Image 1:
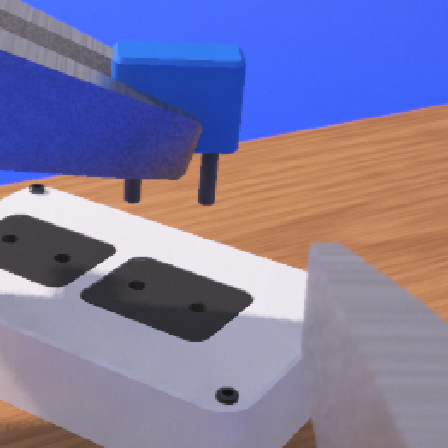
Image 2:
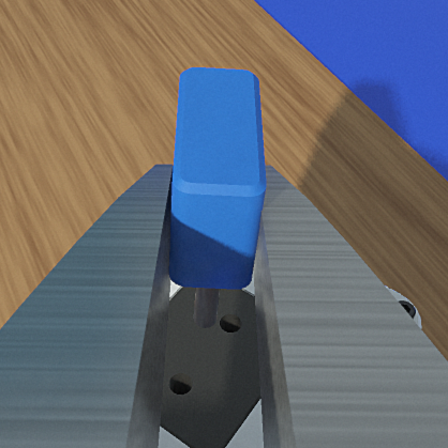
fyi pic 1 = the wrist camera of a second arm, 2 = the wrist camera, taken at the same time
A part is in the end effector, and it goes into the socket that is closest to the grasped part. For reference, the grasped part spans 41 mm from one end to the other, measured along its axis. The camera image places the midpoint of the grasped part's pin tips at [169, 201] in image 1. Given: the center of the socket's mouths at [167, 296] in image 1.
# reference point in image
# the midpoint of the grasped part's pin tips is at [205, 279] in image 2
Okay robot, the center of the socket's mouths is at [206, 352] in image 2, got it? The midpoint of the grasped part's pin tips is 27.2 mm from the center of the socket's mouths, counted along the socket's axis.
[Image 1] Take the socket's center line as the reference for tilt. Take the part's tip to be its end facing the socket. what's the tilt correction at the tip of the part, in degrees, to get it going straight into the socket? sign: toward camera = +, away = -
+2.4°
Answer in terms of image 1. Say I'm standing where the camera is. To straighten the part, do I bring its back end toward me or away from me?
Away
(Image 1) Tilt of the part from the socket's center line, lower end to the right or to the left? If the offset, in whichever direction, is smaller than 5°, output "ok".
ok
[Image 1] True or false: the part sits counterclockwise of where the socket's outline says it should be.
True.
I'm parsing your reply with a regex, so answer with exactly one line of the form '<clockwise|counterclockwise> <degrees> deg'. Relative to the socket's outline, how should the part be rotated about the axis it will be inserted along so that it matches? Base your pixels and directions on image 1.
clockwise 35.0 deg
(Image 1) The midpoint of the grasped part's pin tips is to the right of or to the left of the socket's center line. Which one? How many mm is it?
1 mm left
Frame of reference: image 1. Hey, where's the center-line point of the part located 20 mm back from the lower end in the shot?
[173, 130]
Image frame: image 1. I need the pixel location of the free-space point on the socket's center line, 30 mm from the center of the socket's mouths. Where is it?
[173, 192]
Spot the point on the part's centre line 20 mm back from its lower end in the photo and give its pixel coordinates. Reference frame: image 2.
[211, 209]
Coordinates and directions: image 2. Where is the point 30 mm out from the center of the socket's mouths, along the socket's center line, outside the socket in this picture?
[208, 266]
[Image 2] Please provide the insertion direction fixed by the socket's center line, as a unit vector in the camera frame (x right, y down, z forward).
[-0.01, 0.77, 0.64]
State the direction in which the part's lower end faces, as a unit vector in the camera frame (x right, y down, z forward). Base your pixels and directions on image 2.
[-0.06, 0.77, 0.64]
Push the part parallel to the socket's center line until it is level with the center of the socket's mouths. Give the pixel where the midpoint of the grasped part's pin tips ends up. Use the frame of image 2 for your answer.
[204, 355]
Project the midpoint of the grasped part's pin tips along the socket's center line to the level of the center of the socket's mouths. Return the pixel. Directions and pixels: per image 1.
[163, 295]
